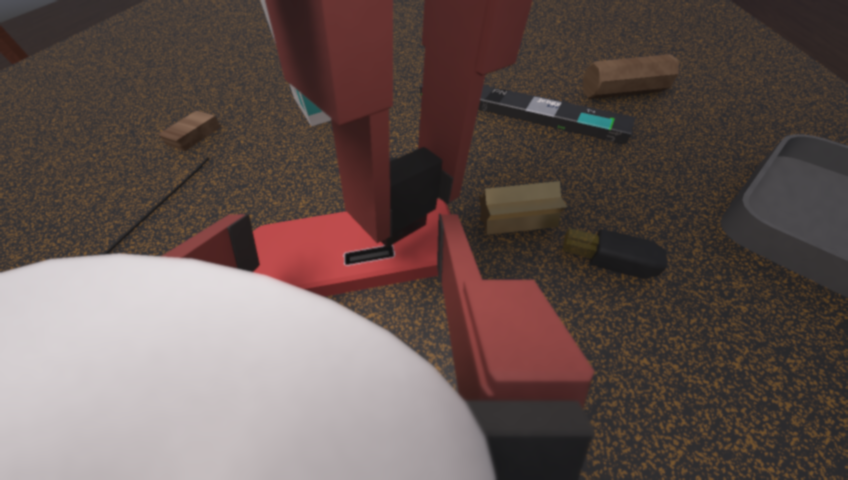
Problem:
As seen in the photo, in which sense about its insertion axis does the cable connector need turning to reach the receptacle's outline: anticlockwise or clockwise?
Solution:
clockwise
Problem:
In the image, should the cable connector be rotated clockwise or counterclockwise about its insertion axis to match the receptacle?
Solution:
clockwise
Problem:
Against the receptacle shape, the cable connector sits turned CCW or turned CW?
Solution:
CCW
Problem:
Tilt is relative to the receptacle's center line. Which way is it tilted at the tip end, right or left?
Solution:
left
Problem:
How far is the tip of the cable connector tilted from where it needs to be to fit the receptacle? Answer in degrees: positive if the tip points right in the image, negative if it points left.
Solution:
-5.8°
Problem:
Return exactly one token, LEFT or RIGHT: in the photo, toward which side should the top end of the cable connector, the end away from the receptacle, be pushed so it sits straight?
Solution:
LEFT
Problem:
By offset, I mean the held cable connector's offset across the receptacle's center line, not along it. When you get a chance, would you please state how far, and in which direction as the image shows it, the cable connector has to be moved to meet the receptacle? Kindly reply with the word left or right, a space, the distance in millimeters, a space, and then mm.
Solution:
left 18.9 mm
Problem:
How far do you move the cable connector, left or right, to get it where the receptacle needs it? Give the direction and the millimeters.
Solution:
18.9 mm left
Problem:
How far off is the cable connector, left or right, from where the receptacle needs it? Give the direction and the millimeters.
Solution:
18.9 mm right
